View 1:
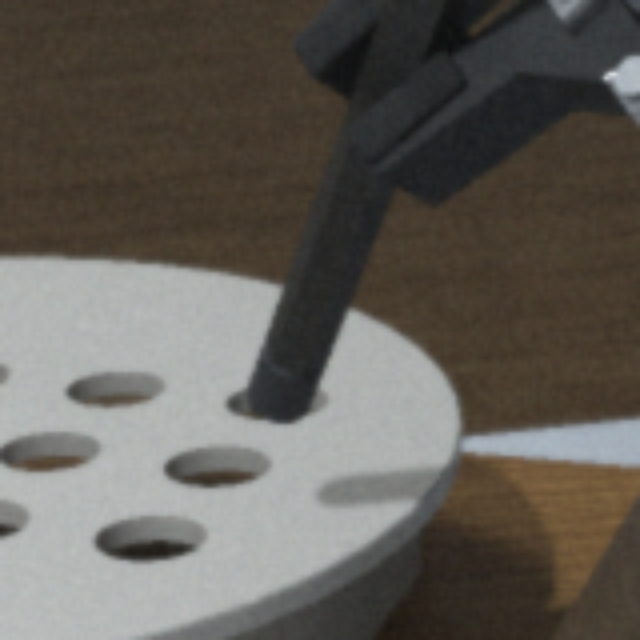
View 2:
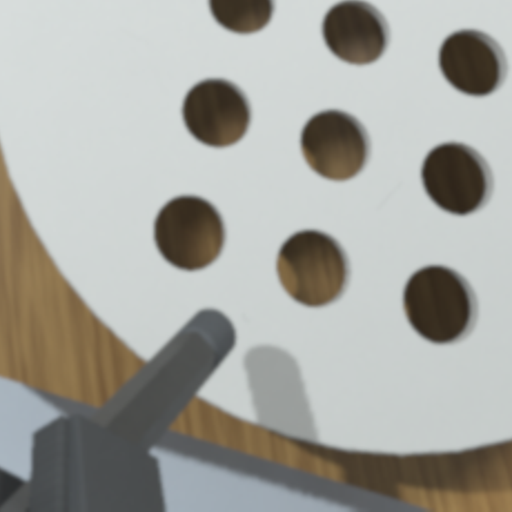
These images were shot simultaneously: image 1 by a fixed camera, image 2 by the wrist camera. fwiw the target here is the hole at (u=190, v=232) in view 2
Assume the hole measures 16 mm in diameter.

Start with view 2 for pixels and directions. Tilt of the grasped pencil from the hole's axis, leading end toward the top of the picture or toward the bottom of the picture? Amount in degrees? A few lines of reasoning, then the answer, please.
Leading end at (214, 330)
30 mm back along its center line: (151, 400)
If it were straight, that would be at (245, 343)
The difference has a component of 61.1 px toward the bottom of the picture
At about 6.96 px/mm, that's 61.1 / 6.96 = 8.8 mm
Its tail end leans asin(8.8 / 30) = 17° that way, so its leading end points toward the top of the picture
=> up, 17 degrees
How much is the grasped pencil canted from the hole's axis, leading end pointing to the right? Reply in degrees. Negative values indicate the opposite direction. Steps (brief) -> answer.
Leading end at (214, 330)
30 mm back along its center line: (151, 400)
If it were straight, that would be at (245, 343)
The difference has a component of 92.4 px to the left
At about 6.36 px/mm, that's 92.4 / 6.36 = 14.5 mm
Its tail end leans asin(14.5 / 30) = 29° that way, so its leading end points to the right
=> 29
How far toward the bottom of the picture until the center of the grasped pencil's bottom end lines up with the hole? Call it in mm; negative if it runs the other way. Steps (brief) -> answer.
Leading end at (214, 330), hole at (190, 232)
Gap along the axis ≈ 19.5 mm
Pushed straight in, it lands at (200, 324)
Its miss has a component of 91.9 px toward the bottom of the picture
Scale that way ≈ 4.96 px/mm
Offset = 91.9 / 4.96 = 18.5 mm
=> -18.5
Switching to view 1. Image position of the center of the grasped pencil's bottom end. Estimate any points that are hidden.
(277, 401)
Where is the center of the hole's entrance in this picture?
(150, 538)
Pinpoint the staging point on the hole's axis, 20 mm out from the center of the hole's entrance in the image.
(141, 405)
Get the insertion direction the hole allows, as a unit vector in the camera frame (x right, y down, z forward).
[0.08, 0.92, 0.38]
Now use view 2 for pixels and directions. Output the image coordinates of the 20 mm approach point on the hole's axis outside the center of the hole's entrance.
(203, 228)
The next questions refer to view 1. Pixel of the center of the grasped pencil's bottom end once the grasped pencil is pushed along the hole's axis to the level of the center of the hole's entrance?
(283, 532)
